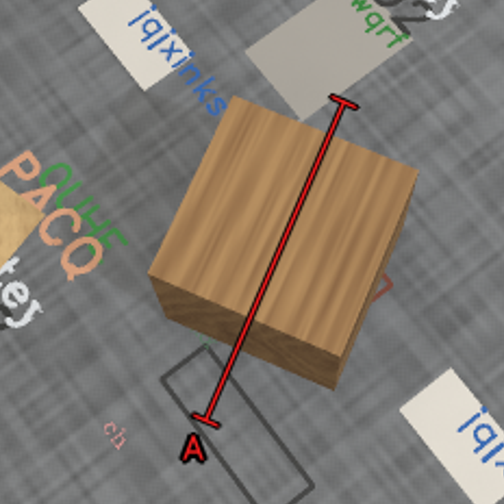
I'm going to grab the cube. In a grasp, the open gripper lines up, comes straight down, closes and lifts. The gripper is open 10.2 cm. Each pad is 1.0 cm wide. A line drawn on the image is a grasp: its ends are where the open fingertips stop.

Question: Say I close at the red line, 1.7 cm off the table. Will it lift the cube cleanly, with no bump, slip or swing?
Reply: Yes
